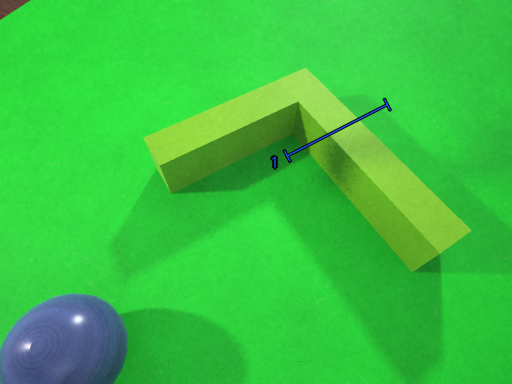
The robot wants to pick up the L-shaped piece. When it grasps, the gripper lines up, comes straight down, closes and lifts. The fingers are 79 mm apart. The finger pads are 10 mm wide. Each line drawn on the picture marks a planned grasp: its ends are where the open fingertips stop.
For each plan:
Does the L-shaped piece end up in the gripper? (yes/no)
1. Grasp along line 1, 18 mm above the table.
yes
